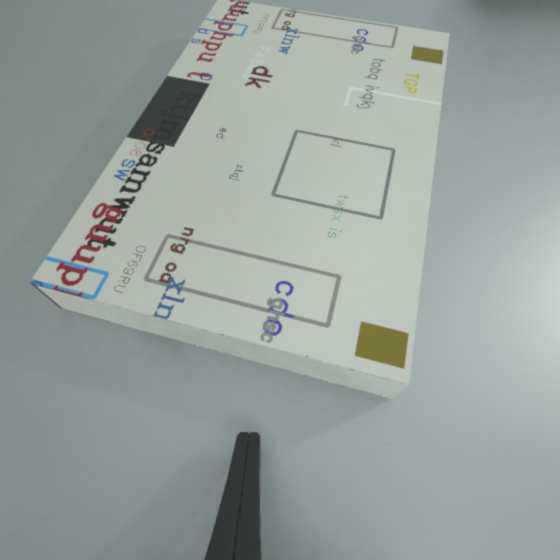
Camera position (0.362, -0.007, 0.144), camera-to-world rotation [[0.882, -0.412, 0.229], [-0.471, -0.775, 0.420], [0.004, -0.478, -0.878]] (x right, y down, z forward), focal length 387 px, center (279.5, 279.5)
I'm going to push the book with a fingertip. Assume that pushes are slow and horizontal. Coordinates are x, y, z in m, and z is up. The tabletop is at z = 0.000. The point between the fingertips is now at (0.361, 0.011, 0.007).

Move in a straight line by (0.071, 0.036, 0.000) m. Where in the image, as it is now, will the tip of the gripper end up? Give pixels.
(367, 266)

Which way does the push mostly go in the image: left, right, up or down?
up

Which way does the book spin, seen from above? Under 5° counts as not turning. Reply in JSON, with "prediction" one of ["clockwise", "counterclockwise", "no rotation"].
{"prediction": "counterclockwise"}
